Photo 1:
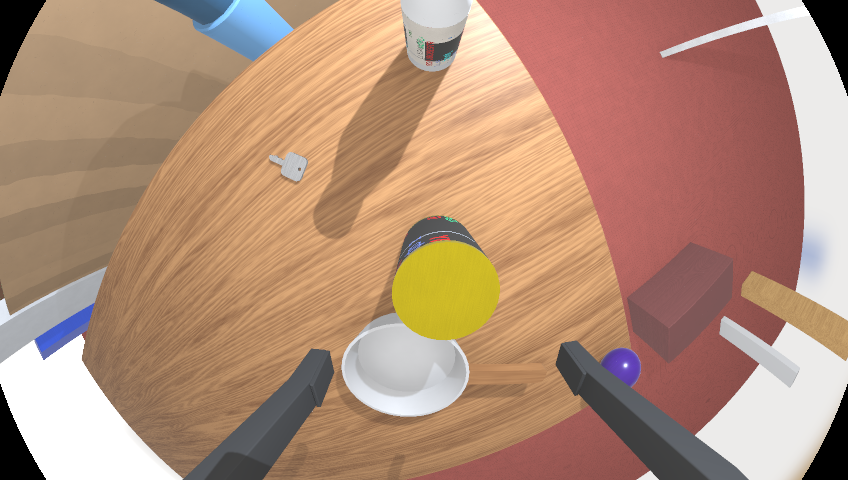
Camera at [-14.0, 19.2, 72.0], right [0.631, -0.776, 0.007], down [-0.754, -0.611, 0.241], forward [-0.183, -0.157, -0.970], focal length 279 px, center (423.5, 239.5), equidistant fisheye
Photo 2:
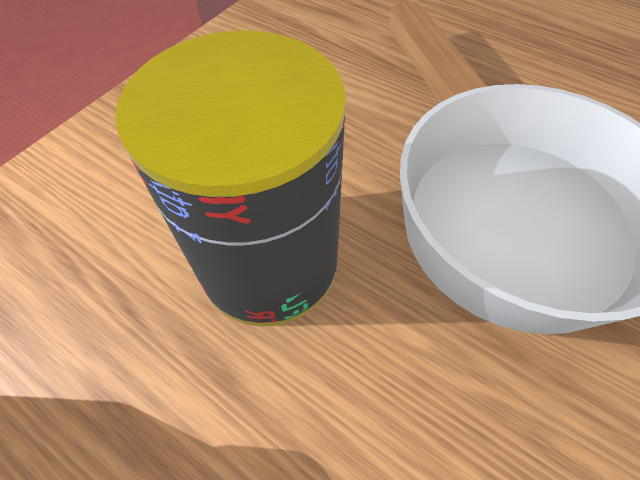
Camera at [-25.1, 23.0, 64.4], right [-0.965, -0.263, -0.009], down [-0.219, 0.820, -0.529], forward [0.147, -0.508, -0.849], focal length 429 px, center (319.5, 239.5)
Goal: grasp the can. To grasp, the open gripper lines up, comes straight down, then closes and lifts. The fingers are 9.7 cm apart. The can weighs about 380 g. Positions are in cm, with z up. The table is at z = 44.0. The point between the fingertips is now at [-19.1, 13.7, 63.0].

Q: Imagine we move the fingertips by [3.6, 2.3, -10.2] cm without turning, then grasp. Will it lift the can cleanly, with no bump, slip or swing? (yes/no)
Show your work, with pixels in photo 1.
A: Open fingertips: [374, 218] and [510, 218]
Their height above the table: 8.8 cm
Way in: clear.
Between the pads: nothing. They close 0.6 cm to the side of it.
Answer: no

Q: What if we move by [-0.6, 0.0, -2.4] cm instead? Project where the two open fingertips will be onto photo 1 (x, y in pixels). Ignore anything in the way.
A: [339, 339] and [530, 335]

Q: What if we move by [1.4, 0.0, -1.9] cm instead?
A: [358, 318] and [561, 311]

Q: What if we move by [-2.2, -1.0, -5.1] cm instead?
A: [350, 339] and [508, 336]

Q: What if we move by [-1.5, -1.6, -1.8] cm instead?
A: [353, 372] and [539, 366]

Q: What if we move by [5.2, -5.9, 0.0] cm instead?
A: [519, 355] and [672, 325]

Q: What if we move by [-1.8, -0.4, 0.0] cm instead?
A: [321, 387] and [533, 384]

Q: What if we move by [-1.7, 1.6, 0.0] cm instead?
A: [286, 361] and [508, 365]

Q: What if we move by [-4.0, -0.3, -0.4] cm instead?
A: [304, 400] and [497, 404]
